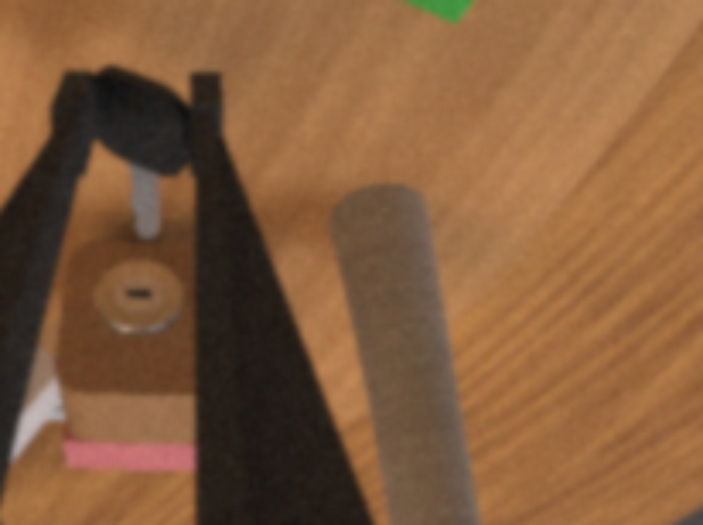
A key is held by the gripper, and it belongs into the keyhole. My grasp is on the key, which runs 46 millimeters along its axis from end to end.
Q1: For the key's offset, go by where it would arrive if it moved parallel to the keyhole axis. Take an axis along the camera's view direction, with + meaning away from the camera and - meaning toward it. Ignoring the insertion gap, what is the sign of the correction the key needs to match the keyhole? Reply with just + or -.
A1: +
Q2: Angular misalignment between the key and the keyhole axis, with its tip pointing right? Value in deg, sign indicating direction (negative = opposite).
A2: 1
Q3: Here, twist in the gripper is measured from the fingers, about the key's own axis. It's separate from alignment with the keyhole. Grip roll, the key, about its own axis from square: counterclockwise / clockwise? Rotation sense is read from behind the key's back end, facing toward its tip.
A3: Clockwise
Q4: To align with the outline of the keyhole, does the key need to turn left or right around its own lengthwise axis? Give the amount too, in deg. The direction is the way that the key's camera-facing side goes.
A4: Can't tell exactly from this view: probably between 12 deg right and 50 deg right. A closer look or another angle would help.
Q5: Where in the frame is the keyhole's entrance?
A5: (139,293)
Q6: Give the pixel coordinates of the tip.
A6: (146,233)
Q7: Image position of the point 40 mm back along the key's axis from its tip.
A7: (138,103)
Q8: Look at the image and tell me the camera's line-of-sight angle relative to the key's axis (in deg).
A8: 39 deg
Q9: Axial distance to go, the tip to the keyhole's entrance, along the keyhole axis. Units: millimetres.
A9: 27.6 mm
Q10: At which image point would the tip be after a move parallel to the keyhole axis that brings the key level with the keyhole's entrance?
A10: (148,304)
